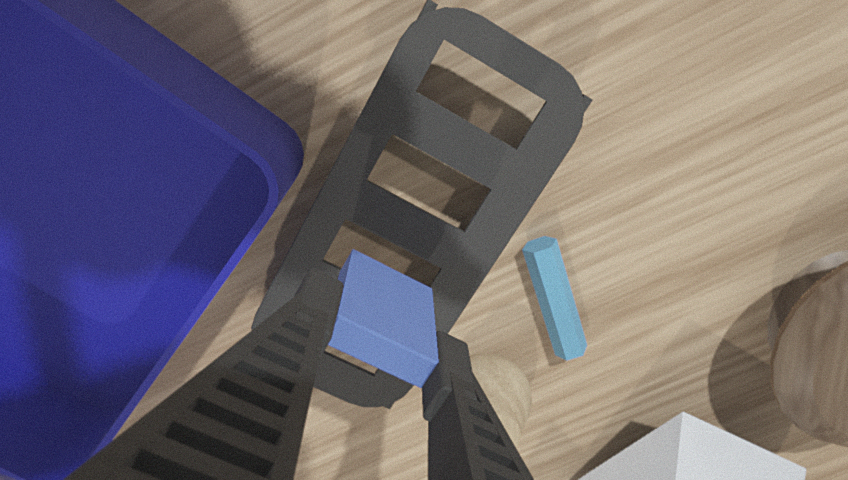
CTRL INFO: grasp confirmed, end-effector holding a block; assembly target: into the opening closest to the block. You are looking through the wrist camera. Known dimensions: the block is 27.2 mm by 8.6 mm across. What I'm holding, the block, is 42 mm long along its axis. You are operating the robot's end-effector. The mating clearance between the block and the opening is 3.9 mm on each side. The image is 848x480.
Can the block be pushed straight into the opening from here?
Yes. It's lined up and straight, so guide it straight in.
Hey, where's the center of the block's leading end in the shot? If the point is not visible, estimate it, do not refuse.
(386, 279)
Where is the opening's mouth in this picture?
(382, 264)
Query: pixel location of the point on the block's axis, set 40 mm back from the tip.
(380, 349)
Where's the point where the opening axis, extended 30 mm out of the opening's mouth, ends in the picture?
(378, 308)
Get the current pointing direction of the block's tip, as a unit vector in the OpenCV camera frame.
[-0.02, -0.36, 0.93]
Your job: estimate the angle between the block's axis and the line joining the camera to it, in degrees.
25°
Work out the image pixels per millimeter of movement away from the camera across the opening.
2.8
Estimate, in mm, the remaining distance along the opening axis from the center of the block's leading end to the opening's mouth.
11 mm
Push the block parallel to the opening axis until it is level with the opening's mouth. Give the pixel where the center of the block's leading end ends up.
(387, 264)
